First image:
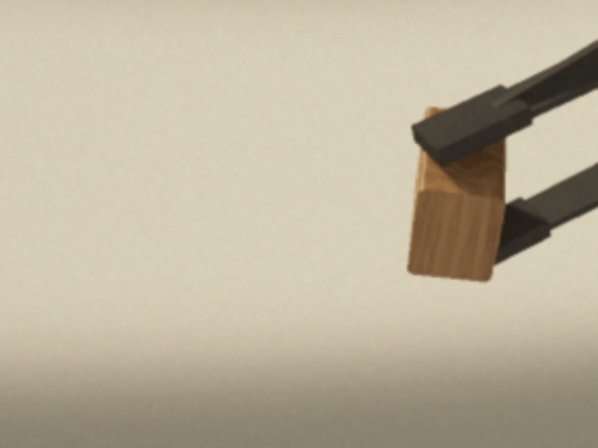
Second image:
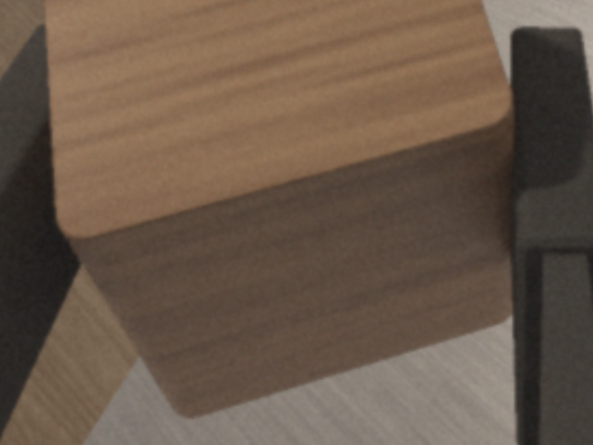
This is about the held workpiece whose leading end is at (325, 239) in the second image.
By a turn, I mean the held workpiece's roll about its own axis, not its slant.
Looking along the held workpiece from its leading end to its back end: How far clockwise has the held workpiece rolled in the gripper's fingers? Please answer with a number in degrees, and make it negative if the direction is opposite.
16
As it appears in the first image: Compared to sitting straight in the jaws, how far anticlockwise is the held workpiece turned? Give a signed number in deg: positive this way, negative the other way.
-16
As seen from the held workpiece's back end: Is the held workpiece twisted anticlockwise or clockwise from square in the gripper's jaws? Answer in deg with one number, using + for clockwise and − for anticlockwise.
-16
